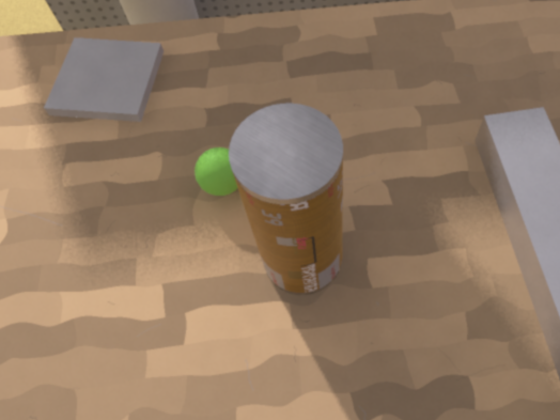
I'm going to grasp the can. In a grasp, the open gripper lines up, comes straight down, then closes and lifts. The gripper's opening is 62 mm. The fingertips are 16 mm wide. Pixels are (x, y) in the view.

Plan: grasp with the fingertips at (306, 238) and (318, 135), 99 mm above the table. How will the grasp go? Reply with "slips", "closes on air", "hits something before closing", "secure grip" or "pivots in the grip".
secure grip
